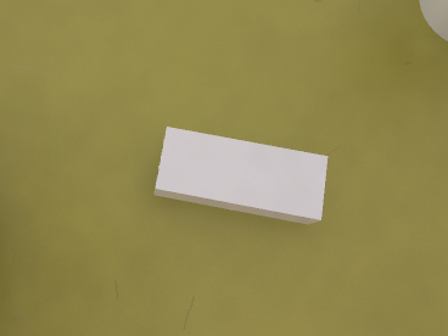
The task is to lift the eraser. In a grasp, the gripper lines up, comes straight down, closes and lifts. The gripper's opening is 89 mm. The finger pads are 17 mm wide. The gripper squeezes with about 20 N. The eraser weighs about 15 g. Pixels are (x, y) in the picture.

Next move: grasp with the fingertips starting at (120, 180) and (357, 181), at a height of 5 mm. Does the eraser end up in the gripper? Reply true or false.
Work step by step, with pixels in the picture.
Way in: clear.
The fingers overlap it by 8 mm from their tips.
Width at the pads: 62 mm
Once gripped, the pads press on it head-on.
Weight: about 15 g
Center of mass: (238, 176), 2 mm horizontally from the middle of where it's gripped
The pads can hold that.
Answer: true
